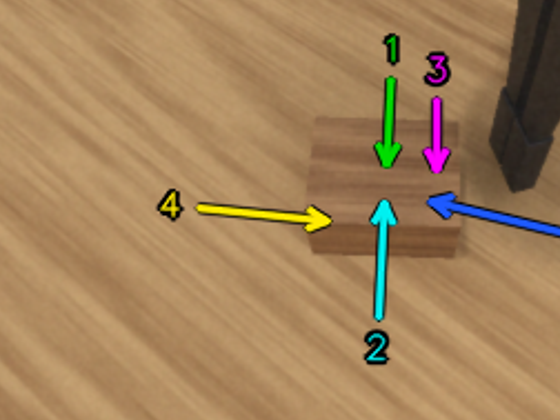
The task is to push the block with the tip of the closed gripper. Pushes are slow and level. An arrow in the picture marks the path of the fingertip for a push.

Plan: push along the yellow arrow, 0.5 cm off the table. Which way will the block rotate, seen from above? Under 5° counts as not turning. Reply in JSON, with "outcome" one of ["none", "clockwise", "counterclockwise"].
{"outcome": "counterclockwise"}

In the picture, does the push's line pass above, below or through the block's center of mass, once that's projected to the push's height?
Below it

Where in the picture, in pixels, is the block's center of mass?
[385, 188]

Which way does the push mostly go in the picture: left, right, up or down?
right

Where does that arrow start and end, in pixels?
From [199, 208] to [327, 221]
